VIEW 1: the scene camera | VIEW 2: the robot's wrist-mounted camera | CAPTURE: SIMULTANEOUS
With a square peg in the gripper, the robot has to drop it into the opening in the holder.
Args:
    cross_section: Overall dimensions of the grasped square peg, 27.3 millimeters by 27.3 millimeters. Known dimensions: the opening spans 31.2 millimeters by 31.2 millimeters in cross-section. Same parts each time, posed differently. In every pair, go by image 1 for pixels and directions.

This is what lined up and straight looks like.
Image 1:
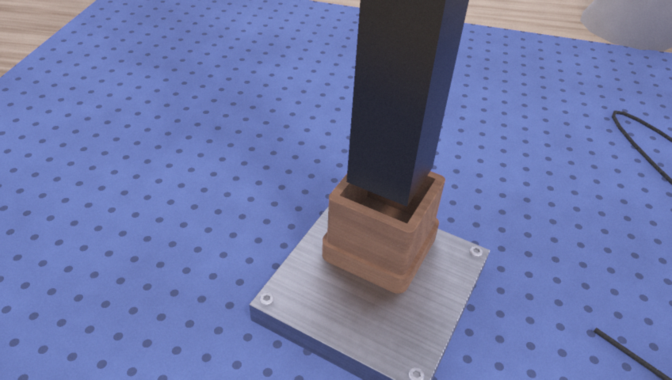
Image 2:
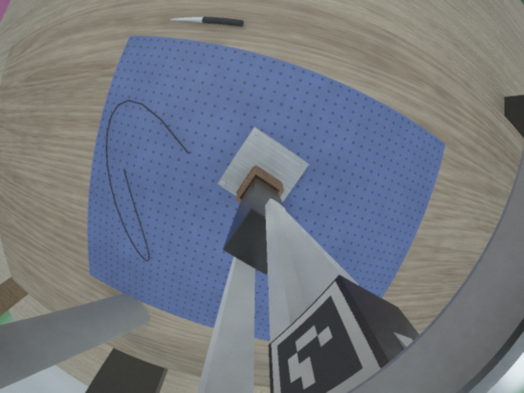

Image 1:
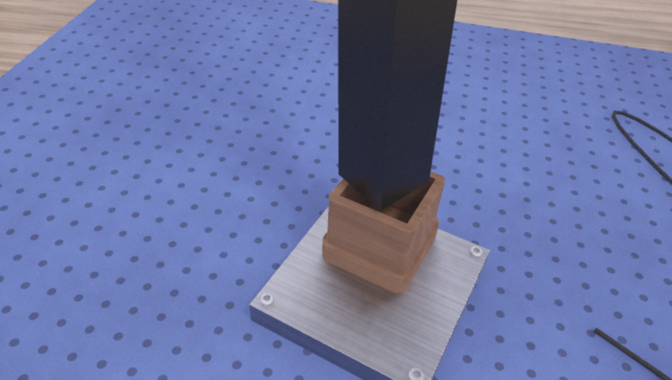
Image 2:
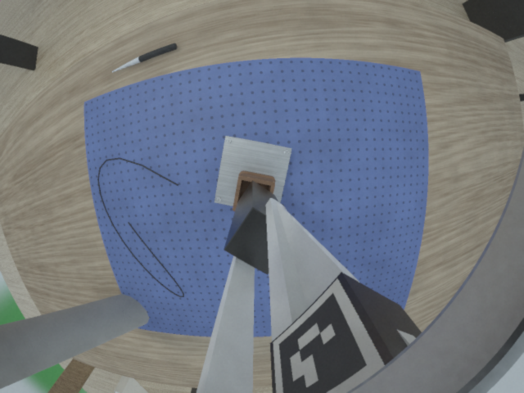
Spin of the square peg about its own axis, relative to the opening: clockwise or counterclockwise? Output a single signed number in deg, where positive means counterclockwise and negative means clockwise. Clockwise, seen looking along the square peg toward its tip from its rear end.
-23

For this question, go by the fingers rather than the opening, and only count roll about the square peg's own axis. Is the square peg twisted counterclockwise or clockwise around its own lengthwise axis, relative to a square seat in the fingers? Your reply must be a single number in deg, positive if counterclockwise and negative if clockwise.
0

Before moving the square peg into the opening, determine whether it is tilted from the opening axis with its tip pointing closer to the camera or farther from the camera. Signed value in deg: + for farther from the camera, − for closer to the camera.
1

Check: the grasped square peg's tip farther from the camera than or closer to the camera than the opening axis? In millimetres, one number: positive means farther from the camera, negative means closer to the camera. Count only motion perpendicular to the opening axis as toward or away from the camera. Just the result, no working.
0.9

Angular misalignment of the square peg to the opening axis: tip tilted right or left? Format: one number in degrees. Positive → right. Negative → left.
3

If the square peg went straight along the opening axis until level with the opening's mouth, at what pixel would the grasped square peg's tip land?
x=382, y=184

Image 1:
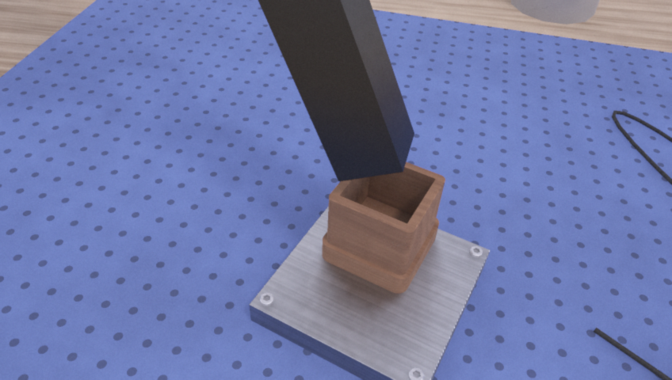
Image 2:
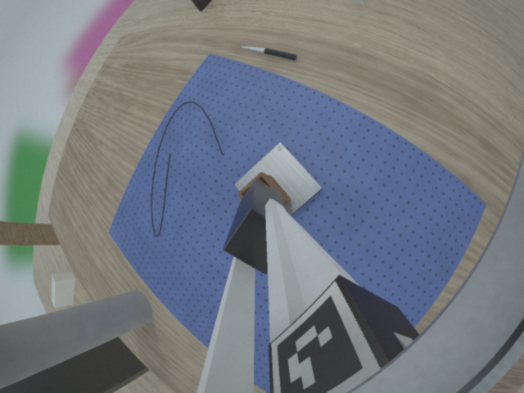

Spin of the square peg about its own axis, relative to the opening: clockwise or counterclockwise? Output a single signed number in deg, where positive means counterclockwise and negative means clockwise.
14

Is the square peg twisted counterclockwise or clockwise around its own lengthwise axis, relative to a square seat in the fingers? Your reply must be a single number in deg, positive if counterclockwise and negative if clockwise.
0

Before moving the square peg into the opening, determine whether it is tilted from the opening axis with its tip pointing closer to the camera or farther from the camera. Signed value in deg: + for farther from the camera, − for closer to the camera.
-7

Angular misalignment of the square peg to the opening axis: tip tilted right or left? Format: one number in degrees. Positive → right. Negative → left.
24

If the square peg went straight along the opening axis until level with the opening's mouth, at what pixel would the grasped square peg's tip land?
x=374, y=186

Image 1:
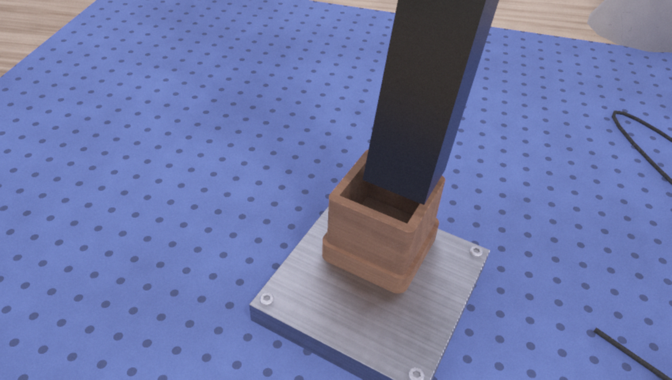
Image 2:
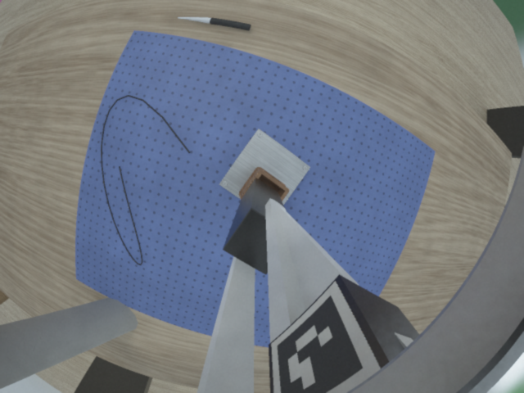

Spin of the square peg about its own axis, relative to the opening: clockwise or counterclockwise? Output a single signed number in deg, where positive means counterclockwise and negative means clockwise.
2

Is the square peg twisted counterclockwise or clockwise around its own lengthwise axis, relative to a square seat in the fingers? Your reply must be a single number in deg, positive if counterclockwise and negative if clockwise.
0

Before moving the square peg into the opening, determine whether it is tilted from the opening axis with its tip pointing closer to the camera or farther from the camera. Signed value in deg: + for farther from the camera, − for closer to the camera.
-4

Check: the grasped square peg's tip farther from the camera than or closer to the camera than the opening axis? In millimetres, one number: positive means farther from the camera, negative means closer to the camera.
2.2

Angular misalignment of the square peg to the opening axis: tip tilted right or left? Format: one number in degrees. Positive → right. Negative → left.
-4

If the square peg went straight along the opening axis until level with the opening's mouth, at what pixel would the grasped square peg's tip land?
x=402, y=185
